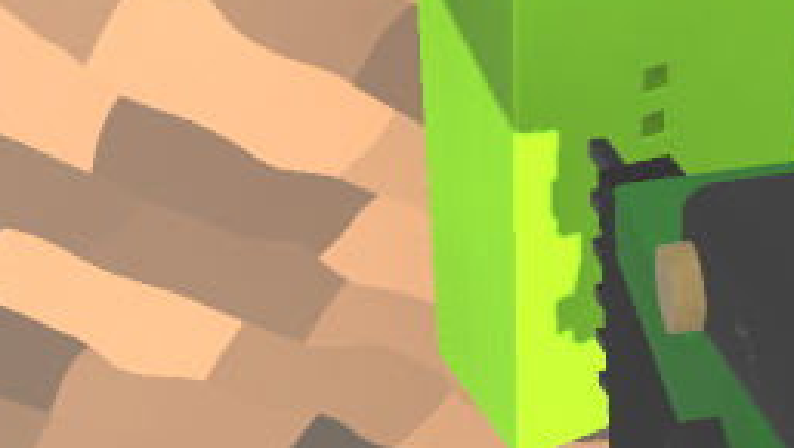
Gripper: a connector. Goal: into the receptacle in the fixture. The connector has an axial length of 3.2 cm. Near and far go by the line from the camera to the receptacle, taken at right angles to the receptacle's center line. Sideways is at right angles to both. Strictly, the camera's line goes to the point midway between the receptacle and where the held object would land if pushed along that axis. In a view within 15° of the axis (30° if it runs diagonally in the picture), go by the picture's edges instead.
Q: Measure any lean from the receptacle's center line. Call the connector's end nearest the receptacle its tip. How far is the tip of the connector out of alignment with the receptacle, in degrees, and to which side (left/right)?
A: 5 degrees, right

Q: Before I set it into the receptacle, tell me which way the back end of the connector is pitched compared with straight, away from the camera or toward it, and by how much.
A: Toward the camera by 13°

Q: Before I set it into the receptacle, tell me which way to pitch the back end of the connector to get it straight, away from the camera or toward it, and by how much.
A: Away from the camera by 13°

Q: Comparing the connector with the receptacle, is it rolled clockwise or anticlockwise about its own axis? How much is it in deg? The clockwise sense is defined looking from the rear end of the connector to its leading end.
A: 0°

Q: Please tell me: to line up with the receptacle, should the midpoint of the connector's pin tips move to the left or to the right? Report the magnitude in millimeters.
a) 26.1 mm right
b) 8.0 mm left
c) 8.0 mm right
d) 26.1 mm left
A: c

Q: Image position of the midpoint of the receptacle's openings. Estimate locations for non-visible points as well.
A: [650, 192]

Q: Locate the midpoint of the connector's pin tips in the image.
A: [601, 266]

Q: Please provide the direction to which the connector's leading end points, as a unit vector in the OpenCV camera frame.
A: [-0.14, -0.53, 0.83]

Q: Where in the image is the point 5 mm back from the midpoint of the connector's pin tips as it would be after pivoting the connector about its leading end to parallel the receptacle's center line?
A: [630, 297]

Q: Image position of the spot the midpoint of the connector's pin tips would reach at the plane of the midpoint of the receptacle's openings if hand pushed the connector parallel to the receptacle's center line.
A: [577, 241]
